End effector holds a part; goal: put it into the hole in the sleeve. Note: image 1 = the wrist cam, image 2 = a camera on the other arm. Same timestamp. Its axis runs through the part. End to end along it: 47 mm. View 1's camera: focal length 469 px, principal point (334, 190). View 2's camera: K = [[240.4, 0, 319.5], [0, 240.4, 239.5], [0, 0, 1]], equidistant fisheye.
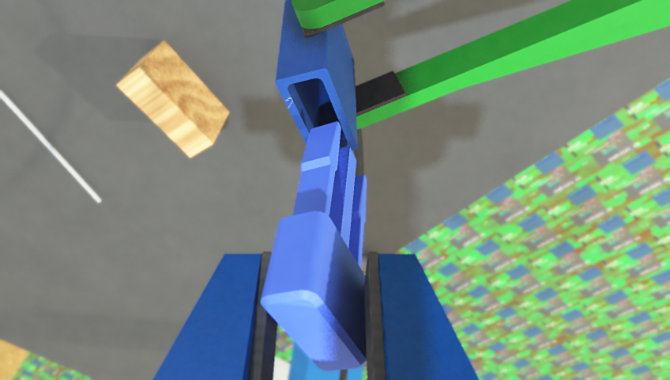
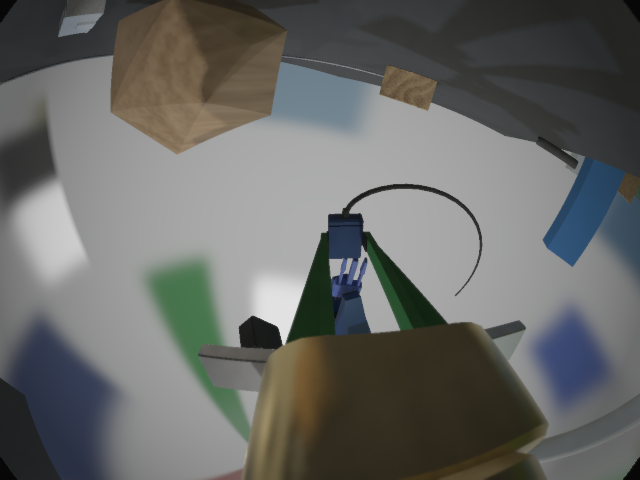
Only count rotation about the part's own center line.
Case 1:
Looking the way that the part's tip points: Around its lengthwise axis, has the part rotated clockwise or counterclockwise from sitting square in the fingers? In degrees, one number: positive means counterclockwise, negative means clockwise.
23

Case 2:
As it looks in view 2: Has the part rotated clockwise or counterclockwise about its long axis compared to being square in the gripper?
clockwise

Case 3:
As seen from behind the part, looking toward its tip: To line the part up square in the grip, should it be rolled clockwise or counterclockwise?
clockwise
